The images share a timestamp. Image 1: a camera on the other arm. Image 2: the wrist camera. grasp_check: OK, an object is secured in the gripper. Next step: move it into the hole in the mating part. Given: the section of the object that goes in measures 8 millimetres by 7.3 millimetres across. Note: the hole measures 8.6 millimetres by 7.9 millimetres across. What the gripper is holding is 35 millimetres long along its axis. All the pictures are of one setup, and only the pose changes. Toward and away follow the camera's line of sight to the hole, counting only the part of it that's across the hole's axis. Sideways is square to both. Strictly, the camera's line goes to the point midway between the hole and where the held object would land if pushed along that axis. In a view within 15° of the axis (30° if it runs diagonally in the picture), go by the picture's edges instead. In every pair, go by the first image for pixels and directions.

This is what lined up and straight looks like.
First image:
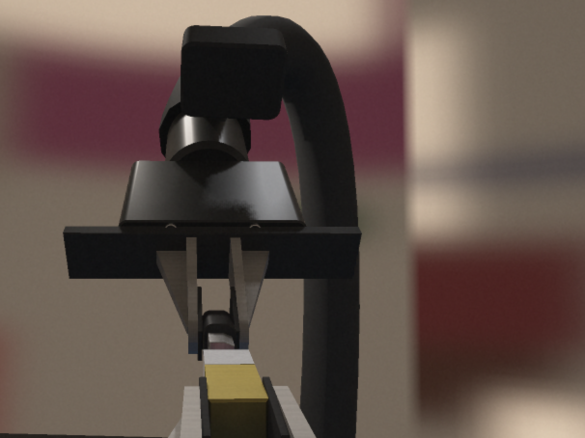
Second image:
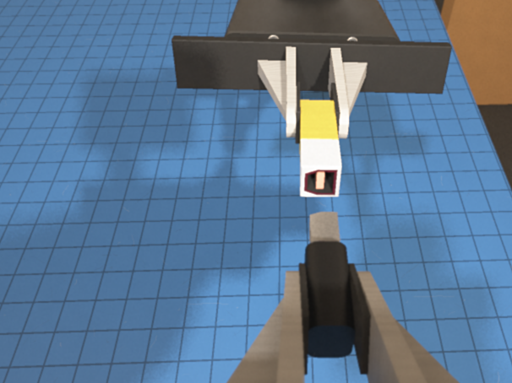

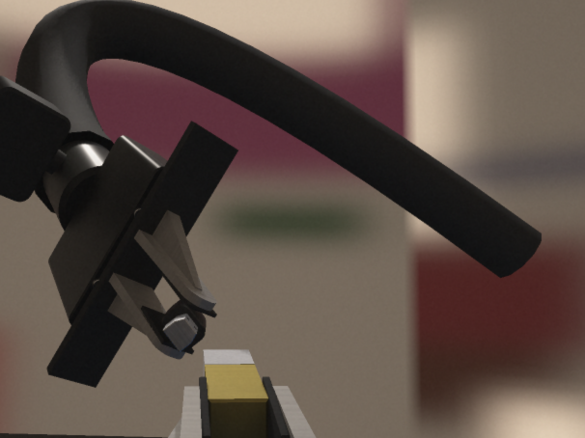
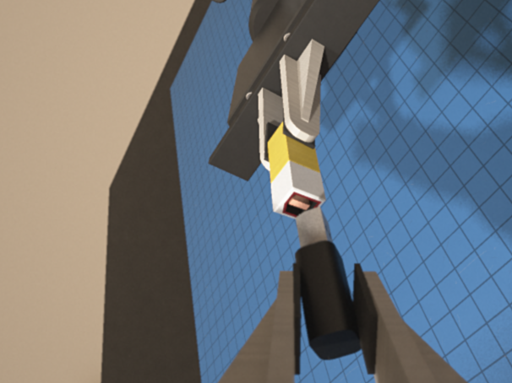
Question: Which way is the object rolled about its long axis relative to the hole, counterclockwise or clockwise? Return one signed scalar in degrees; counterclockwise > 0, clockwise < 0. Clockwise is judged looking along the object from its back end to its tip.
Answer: -38.3
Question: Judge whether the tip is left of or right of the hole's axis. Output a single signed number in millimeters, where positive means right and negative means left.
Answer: -11.4
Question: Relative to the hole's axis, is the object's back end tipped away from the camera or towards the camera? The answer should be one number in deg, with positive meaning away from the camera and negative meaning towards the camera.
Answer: 4.2
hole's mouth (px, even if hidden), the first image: (225, 372)

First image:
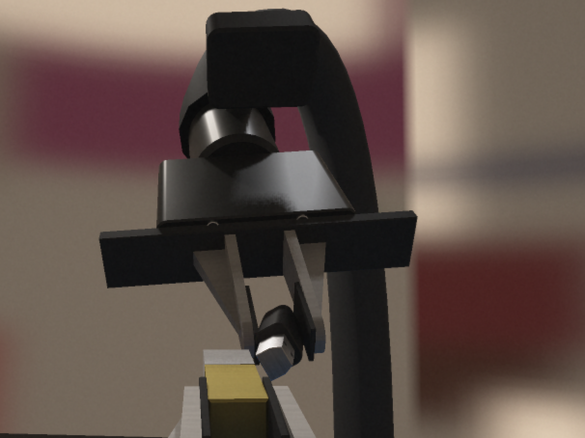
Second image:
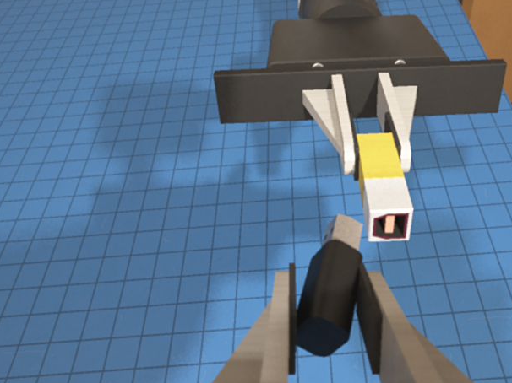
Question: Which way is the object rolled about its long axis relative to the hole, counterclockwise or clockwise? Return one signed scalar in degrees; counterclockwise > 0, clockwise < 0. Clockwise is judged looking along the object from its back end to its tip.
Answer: -31.3
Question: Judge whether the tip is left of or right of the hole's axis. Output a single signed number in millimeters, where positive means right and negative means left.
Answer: 13.0
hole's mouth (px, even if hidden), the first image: (225, 372)

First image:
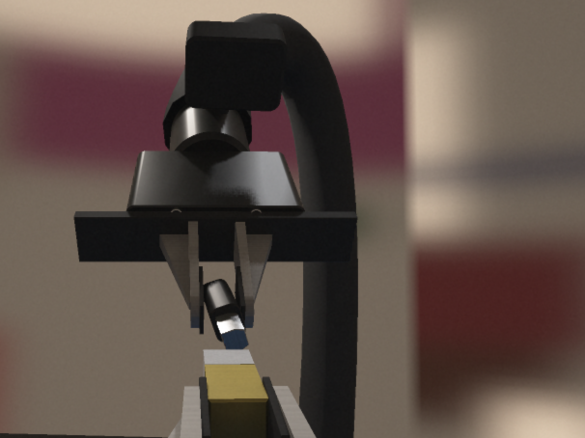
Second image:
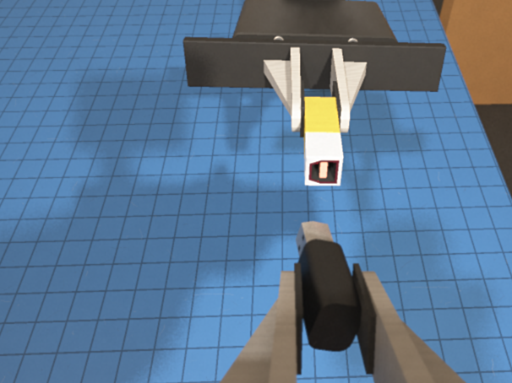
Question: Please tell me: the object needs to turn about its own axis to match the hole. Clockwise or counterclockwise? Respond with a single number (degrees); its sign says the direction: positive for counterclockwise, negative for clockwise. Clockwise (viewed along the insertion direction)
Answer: 17.5
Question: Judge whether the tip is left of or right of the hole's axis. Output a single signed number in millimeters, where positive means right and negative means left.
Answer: 5.1
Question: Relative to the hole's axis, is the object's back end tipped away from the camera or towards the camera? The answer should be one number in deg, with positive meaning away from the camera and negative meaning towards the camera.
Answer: -15.1
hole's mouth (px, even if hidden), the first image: (225, 372)
